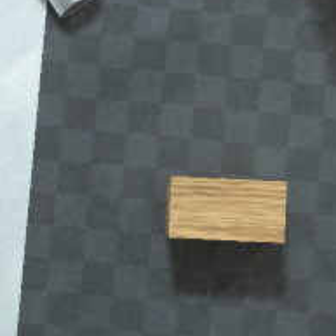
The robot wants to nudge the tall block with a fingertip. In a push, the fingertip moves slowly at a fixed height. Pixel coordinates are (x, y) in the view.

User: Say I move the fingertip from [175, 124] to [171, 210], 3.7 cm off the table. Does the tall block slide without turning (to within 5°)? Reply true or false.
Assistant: false
